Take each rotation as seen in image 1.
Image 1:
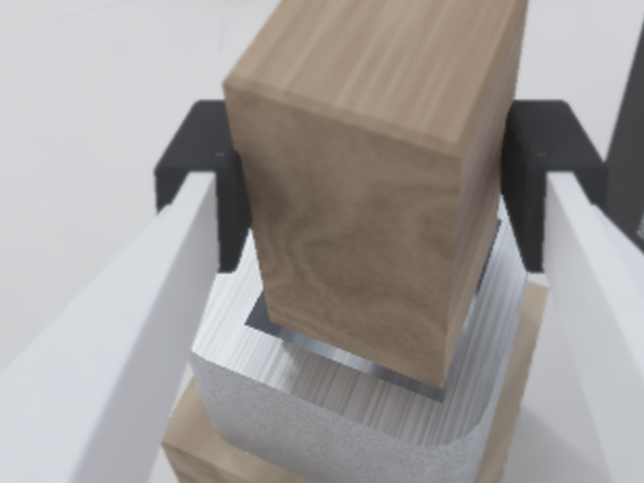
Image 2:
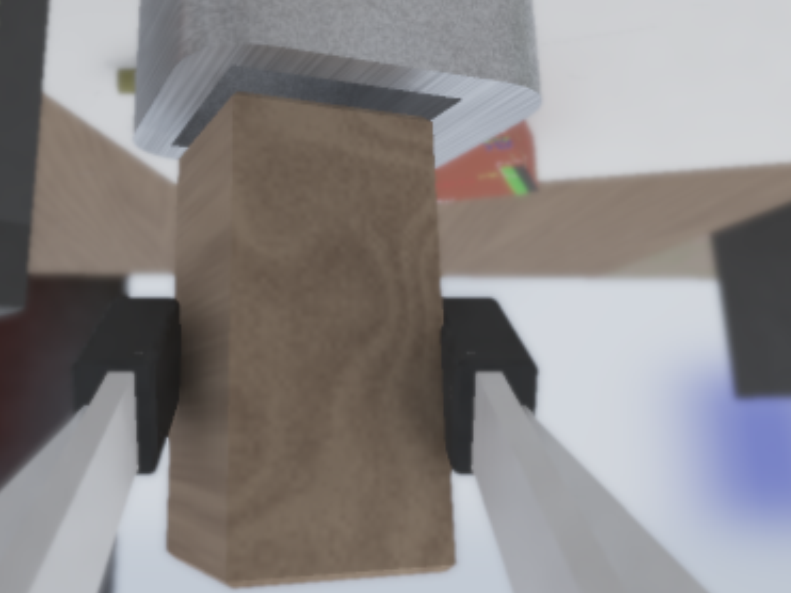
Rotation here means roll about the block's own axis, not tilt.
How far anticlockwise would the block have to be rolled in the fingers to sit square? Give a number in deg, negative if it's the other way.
21.9

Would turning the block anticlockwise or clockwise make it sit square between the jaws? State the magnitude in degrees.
21.9 degrees anticlockwise
